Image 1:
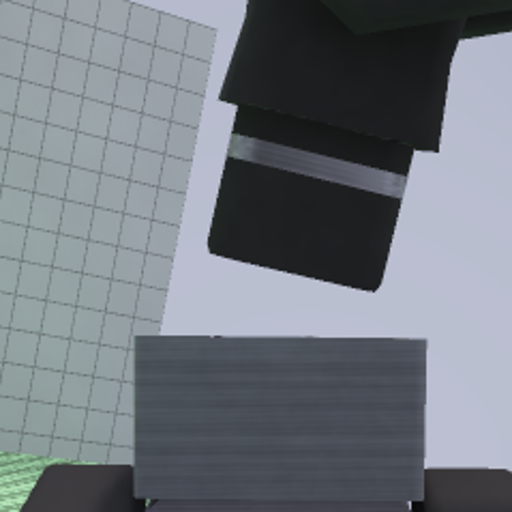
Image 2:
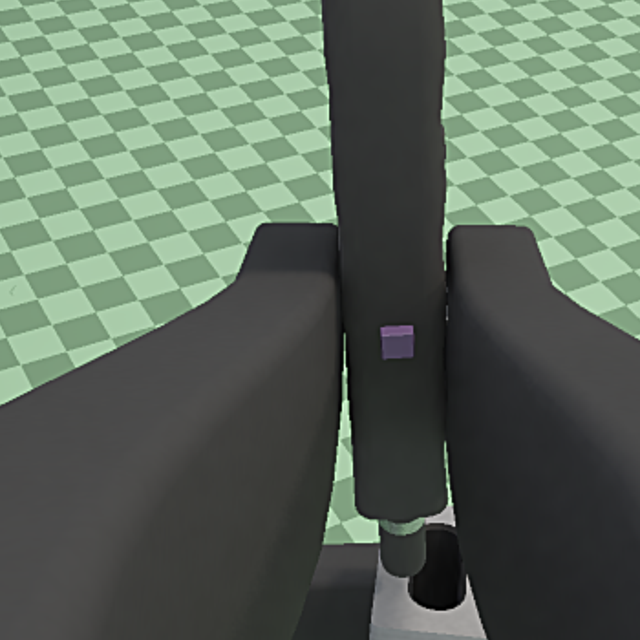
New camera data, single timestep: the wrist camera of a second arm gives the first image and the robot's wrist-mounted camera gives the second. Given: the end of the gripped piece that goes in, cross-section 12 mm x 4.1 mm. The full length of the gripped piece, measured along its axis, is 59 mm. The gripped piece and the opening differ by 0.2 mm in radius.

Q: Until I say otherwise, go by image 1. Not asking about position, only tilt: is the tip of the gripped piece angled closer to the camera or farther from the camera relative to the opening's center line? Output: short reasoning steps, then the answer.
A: If it were straight, the gripped piece would be seen about 92° from end-on
It's seen about 87° from end-on
Its rear end leans 92 - 87 = 5° closer to the camera, so its tip points farther from the camera
So: farther

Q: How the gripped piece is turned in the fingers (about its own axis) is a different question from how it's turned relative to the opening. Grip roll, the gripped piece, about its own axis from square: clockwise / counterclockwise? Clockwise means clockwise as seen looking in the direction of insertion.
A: counterclockwise

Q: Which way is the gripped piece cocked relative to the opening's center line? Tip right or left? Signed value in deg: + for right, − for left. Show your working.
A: Tip at [292, 272]
10 mm back along its center line: [328, 120]
If it were straight, that would be at [294, 117]
The difference has a component of 33.7 px right
At about 15.3 px/mm, that's 33.7 / 15.3 = 2.2 mm
Its rear end leans asin(2.2 / 10) = 13° that way, so its tip points left
So: -13

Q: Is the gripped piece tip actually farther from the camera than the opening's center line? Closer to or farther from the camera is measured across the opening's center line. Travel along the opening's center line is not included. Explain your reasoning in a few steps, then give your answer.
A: Image 1: tip at [292, 272], opening at [280, 336]
Image 2: tip at [400, 529], opening at [438, 564]
Let g be the gap along the axis, d the offset away from image 1's camera, and s the offset to the right in image 1
s ≈ 0.8 mm
In image 1 it looks 4.2 mm out along the axis: 1.0 g = 4.2
In image 2 it looks -3.9 mm across the axis (right is positive): 1.0 d + 0.03 s = -3.9
Solving: g = 4.2 mm, d = -3.9 mm
So: no

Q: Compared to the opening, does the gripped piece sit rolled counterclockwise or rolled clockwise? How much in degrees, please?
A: 8° counterclockwise

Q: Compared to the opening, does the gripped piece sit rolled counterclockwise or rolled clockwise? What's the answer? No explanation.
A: counterclockwise
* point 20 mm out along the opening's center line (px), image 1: [283, 38]
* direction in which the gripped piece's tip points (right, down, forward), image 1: [-0.23, 0.95, 0.20]
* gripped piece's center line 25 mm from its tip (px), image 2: [392, 329]
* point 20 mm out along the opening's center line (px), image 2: [459, 386]
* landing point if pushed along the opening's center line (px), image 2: [396, 565]
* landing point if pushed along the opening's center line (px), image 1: [292, 337]
